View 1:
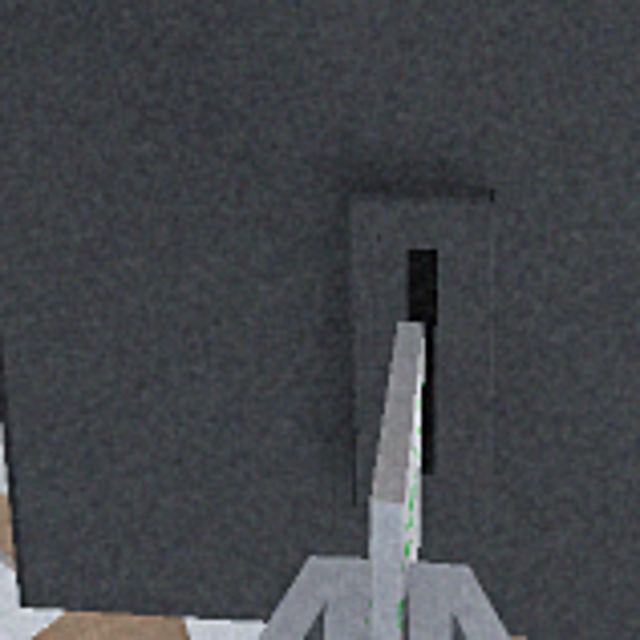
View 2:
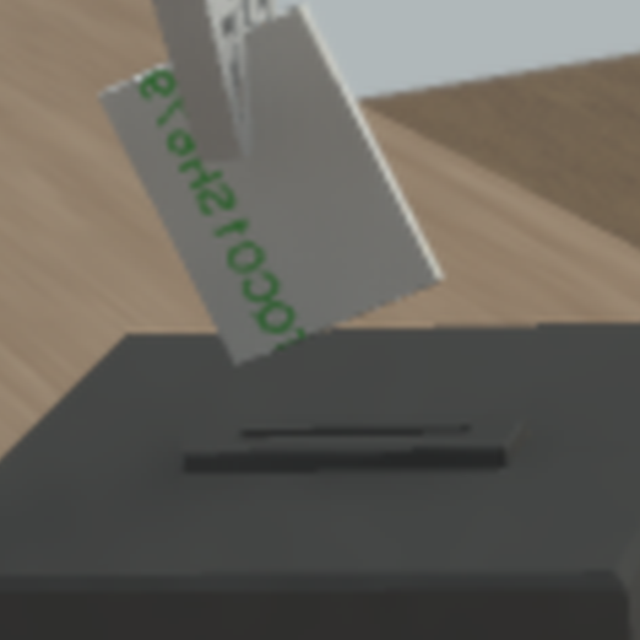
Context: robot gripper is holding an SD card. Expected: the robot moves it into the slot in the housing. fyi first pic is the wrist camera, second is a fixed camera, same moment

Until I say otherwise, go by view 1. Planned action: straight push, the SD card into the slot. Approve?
Not yet. Swing the SD card's tail end 2 deg right and 21 deg away from the camera, pivoting on its leading end. Shift the SD card 0.0011 m right. Then slide it straight in.
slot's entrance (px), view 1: (421, 364)
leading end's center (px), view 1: (407, 470)
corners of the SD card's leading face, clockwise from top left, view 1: (398, 320), (423, 322), (416, 622), (390, 620)
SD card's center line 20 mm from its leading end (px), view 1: (393, 599)
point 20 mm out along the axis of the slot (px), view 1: (420, 552)
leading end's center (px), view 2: (339, 322)
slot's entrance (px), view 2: (353, 431)
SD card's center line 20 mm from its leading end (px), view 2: (252, 152)
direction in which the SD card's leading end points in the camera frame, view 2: [0.46, 0.88, 0.12]
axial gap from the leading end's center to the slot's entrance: 0.0122 m
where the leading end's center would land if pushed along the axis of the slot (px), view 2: (350, 434)
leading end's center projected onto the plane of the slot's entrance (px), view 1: (409, 363)
